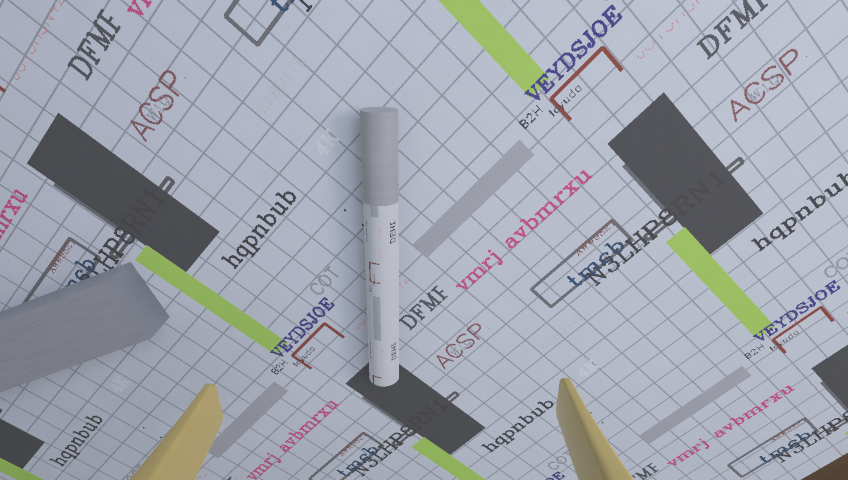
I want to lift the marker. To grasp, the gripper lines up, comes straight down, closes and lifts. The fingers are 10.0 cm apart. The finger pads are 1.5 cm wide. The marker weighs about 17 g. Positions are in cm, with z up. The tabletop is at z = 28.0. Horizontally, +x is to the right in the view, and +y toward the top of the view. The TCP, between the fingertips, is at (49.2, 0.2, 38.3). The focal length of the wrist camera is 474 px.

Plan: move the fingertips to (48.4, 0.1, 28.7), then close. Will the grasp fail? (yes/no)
no

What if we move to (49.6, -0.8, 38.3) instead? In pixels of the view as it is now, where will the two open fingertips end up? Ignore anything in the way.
(240, 427) and (567, 422)

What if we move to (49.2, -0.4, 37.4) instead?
(233, 396) and (548, 391)

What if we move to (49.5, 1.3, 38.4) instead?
(222, 372) and (573, 367)
